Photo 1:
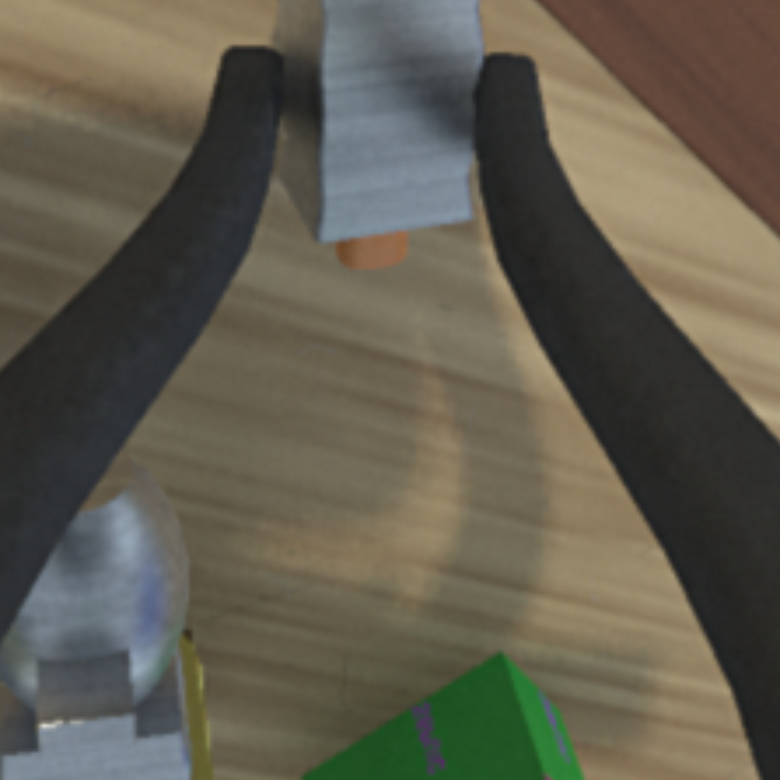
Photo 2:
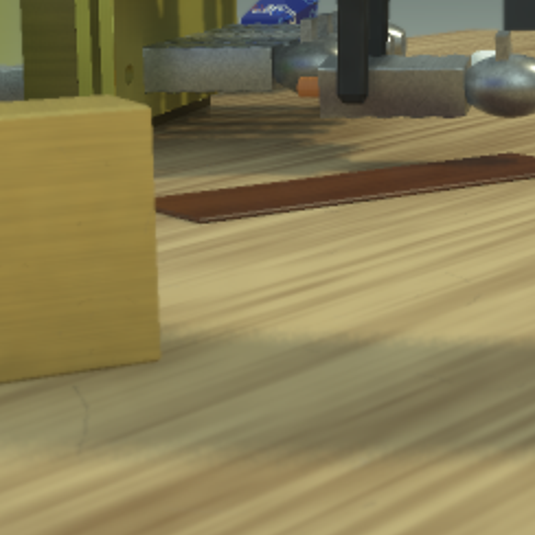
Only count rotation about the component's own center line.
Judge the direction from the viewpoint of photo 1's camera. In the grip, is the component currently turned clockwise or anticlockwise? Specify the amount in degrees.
20° anticlockwise
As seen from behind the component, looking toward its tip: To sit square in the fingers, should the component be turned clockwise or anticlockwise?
Clockwise
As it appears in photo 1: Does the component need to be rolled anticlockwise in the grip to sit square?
No
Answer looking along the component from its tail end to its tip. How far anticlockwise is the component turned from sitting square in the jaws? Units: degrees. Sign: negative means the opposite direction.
20
